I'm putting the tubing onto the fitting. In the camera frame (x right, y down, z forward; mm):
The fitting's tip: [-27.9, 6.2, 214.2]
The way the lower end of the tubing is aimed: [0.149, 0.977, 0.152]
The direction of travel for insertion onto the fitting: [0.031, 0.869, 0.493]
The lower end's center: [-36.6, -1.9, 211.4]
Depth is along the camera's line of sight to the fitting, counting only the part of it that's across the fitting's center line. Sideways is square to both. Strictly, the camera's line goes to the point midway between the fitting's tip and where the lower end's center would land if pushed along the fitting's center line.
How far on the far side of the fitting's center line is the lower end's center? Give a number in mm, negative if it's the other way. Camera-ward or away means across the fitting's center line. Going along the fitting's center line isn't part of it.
+3.1
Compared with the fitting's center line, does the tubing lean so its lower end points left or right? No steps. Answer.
right
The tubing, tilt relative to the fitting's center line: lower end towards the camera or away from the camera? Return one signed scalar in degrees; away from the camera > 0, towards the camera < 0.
-21.5
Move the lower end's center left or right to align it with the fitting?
right
